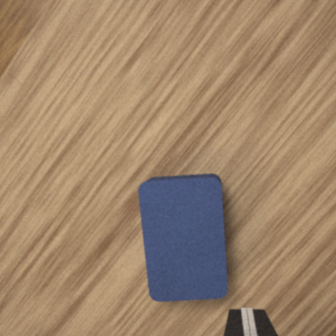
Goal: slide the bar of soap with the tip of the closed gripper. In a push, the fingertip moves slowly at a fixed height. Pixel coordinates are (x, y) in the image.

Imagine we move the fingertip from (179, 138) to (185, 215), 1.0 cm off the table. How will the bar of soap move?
It slides along with almost no turn.

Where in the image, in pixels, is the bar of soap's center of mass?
(185, 236)

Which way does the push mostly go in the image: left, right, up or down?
down
